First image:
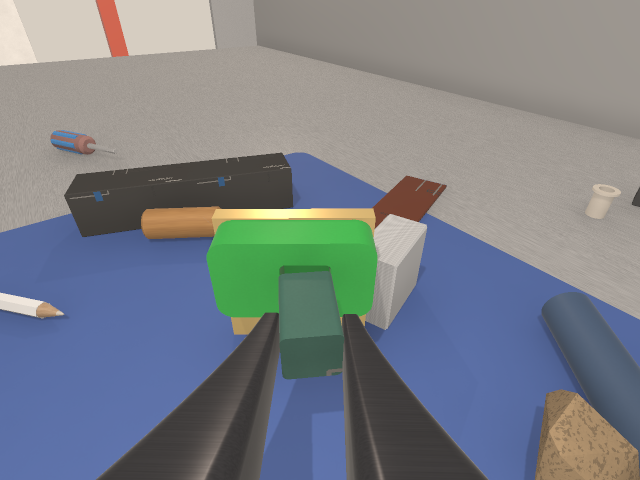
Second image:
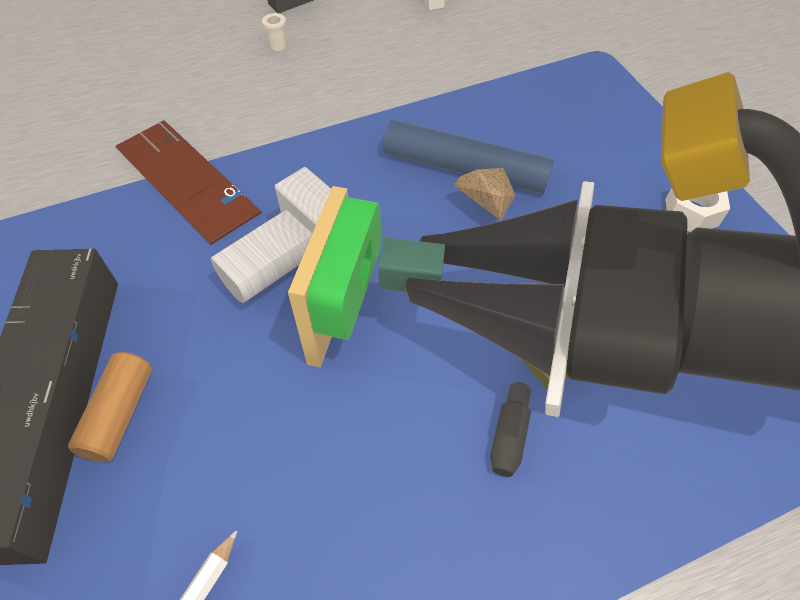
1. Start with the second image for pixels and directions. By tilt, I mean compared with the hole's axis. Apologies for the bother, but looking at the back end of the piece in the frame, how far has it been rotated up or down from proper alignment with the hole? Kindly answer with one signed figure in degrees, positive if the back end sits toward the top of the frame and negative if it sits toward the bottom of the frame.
+5°

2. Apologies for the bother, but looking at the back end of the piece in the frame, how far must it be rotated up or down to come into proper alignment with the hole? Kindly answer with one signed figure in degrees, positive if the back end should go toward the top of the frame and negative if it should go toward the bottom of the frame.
-5°

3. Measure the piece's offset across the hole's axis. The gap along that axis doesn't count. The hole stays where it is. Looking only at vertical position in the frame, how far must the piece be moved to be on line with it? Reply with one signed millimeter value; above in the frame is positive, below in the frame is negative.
-2.4 mm

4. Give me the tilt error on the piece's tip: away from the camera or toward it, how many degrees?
Toward the camera, 3°

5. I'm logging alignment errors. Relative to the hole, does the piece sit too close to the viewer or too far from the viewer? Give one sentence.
It sits too close to the viewer.

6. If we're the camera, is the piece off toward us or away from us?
toward us

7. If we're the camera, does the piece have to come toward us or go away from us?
away from us
